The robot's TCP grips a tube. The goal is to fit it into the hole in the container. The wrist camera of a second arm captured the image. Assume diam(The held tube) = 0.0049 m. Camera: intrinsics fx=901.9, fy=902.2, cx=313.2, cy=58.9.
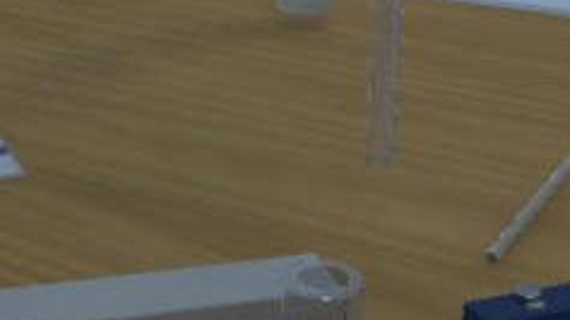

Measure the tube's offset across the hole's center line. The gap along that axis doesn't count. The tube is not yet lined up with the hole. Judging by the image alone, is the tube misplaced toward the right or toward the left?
Toward the right
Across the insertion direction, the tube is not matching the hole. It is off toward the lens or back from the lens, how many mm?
Back from the lens, 7 mm.
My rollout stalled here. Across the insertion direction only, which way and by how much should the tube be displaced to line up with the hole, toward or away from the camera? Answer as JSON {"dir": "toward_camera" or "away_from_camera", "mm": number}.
{"dir": "toward_camera", "mm": 7}
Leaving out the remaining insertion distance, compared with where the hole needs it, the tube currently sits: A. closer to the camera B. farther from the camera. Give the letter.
B
